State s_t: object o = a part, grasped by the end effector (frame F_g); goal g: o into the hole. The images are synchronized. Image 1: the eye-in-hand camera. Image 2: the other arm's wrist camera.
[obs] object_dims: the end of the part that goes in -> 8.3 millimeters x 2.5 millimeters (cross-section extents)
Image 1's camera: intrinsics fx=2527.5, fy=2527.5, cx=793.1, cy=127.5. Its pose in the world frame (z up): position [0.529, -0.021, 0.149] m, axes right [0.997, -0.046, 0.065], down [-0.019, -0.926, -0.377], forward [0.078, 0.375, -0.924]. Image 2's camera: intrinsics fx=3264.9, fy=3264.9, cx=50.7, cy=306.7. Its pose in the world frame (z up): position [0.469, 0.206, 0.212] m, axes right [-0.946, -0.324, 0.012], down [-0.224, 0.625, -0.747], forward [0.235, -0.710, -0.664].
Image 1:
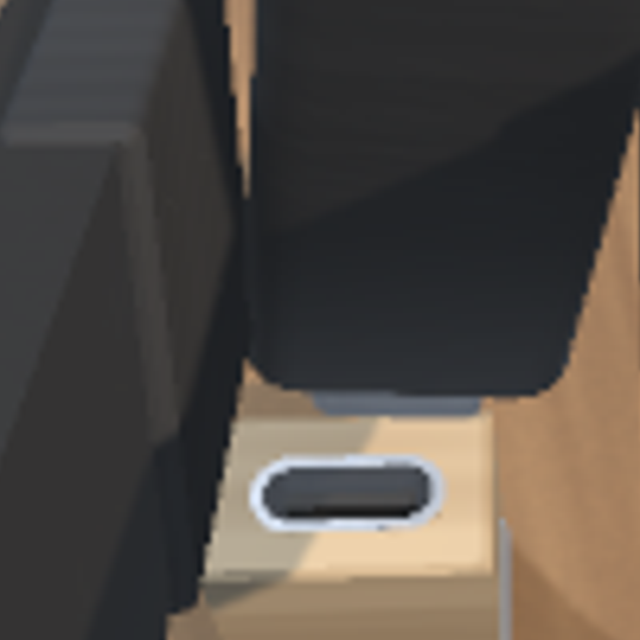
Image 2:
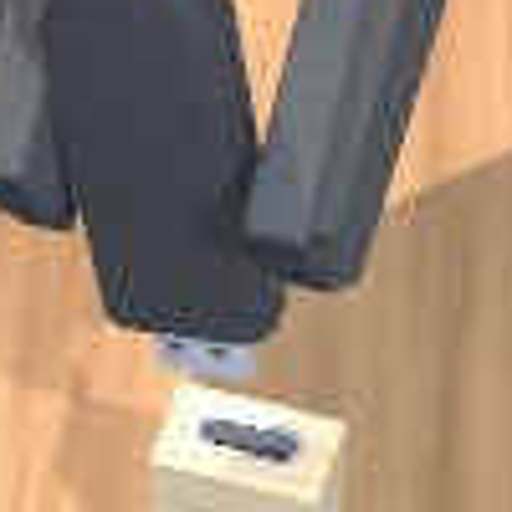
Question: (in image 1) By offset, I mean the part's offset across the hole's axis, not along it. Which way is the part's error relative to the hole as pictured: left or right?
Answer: Right
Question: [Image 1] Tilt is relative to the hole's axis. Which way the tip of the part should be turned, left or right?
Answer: It should be turned to the right.
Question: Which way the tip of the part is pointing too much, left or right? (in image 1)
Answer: It points too much to the left.
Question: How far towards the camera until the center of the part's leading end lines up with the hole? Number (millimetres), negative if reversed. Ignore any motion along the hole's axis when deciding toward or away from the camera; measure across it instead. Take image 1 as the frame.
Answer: 0
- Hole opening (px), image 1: [348, 493]
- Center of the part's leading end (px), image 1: [397, 396]
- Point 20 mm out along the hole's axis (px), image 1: [306, 316]
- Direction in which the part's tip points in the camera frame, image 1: [-0.20, 0.51, 0.84]
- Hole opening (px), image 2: [247, 438]
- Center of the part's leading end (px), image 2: [207, 365]
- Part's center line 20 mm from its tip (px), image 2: [172, 197]
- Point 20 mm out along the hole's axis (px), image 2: [248, 286]
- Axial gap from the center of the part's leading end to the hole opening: 10 mm
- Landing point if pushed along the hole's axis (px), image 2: [207, 436]
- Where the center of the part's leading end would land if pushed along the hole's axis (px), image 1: [412, 476]
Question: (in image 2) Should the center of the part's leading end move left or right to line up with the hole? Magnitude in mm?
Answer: 3 mm right
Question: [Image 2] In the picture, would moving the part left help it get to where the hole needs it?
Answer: No
